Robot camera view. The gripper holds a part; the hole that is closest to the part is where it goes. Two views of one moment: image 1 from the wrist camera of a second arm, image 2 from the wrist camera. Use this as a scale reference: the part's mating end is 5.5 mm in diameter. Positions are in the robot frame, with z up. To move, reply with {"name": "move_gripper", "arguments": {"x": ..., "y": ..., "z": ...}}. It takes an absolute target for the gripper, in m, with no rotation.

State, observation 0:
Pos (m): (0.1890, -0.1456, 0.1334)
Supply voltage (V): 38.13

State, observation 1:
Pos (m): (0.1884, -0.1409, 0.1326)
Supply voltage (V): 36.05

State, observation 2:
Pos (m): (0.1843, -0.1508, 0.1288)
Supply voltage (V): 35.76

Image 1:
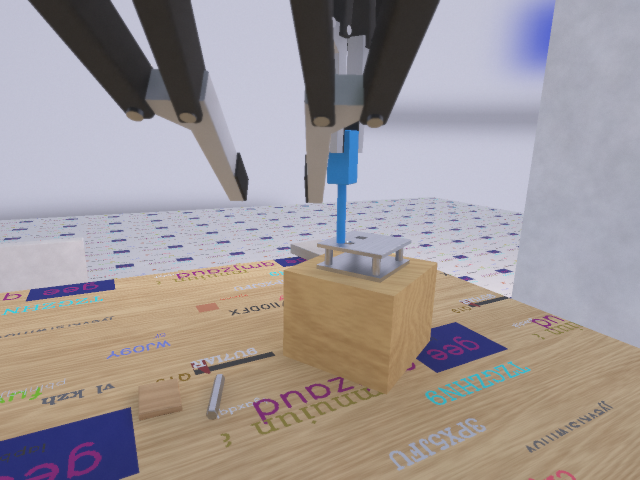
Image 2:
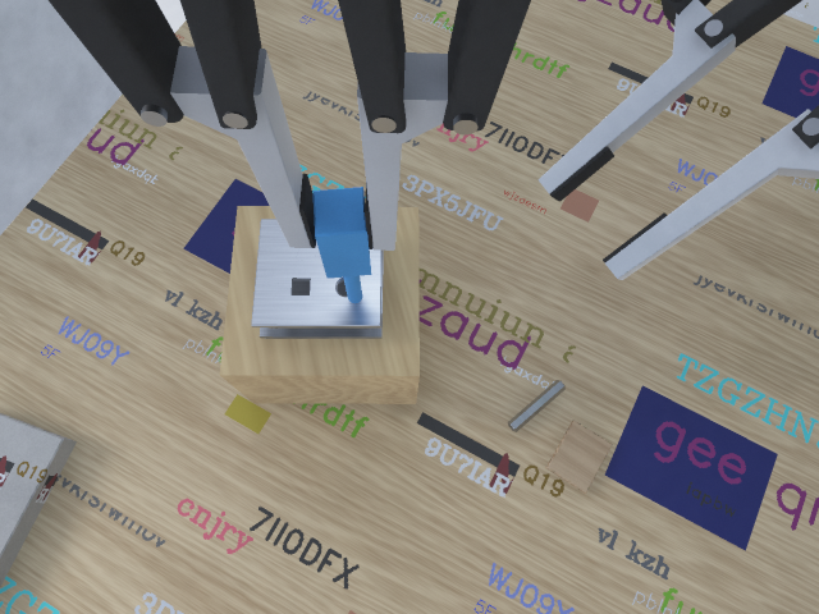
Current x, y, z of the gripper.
(0.1843, -0.1508, 0.1288)

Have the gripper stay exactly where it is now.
{"name": "move_gripper", "arguments": {"x": 0.1843, "y": -0.1508, "z": 0.1288}}

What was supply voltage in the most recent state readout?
35.76 V
